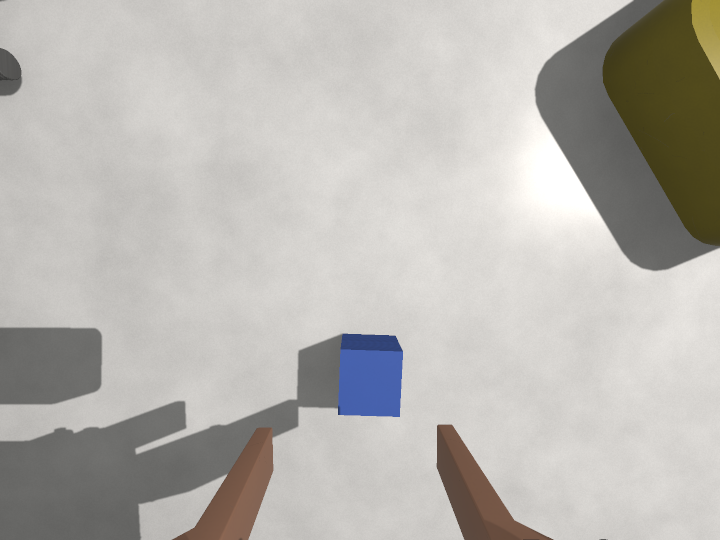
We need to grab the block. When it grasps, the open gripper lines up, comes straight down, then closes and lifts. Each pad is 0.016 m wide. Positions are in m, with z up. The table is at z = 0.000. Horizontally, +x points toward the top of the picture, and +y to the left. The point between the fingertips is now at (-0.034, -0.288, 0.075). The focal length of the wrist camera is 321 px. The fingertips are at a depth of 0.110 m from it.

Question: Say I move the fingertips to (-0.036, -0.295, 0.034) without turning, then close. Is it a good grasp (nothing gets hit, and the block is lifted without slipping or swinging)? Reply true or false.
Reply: false

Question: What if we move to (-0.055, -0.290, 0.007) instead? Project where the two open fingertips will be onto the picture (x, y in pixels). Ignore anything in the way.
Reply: (309, 409) and (409, 407)

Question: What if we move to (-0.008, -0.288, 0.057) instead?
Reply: (283, 359) and (426, 357)

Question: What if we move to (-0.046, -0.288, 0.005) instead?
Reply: (304, 393) and (404, 391)

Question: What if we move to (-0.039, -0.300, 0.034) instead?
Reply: (320, 405) and (439, 403)

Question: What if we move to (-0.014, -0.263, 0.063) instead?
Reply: (213, 379) and (364, 376)

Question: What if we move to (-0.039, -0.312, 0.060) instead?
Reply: (346, 437) and (489, 435)

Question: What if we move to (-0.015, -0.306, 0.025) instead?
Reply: (335, 349) and (447, 347)

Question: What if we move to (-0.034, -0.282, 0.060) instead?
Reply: (267, 426) and (412, 423)
